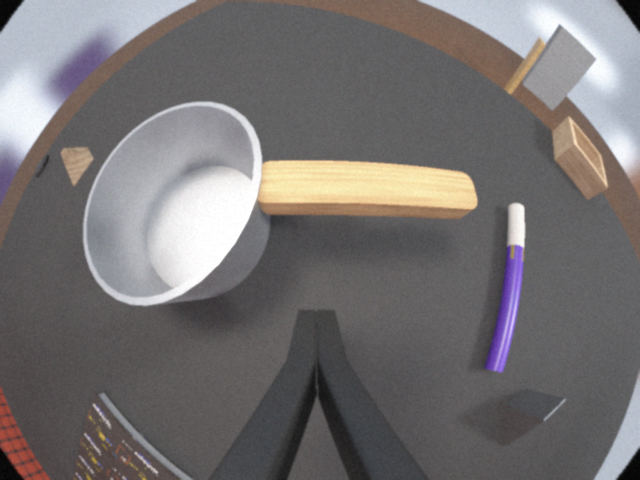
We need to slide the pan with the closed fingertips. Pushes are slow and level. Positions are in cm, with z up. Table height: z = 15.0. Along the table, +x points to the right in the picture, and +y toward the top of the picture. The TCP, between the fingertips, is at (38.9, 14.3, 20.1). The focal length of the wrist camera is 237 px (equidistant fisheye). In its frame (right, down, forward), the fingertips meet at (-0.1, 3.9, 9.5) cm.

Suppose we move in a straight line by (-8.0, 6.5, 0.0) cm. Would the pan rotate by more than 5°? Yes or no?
No
